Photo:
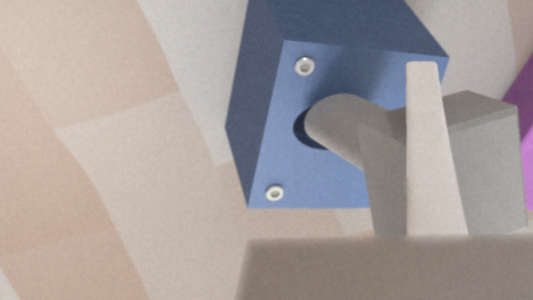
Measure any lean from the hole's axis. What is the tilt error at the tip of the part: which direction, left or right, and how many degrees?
Left, 14°
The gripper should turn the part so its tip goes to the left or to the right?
So the tip goes to the right.
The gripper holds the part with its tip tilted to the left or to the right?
The tip is tilted to the left.
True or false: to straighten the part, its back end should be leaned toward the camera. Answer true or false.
false
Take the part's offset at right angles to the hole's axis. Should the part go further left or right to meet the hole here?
left
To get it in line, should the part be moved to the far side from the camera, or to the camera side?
To the far side from the camera, 4 mm.
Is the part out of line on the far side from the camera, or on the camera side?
On the camera side, 4 mm.
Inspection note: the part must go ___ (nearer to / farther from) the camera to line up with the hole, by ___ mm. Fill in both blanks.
Farther from, 4 mm
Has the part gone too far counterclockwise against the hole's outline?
Yes
